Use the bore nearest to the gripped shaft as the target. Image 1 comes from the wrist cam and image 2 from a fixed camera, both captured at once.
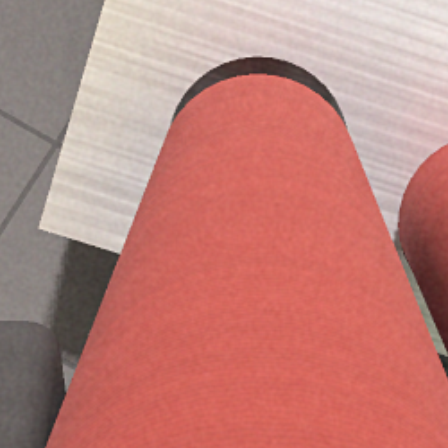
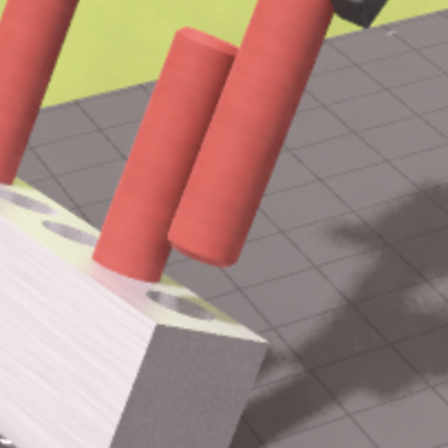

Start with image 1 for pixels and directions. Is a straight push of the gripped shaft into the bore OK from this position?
Yes. It's lined up and straight, so push it straight in.
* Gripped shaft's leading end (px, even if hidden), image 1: (258, 170)
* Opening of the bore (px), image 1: (258, 148)
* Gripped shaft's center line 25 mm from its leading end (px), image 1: (258, 223)
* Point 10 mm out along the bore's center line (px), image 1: (258, 163)
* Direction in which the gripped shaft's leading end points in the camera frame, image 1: [0.00, -0.26, 0.97]
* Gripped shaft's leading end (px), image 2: (199, 256)
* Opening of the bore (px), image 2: (180, 305)
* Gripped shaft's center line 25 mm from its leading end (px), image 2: (233, 168)
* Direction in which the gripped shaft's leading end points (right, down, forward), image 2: [-0.38, 0.91, 0.16]
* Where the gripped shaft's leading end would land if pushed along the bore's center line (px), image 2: (180, 305)
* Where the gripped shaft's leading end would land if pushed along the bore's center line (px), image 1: (257, 148)
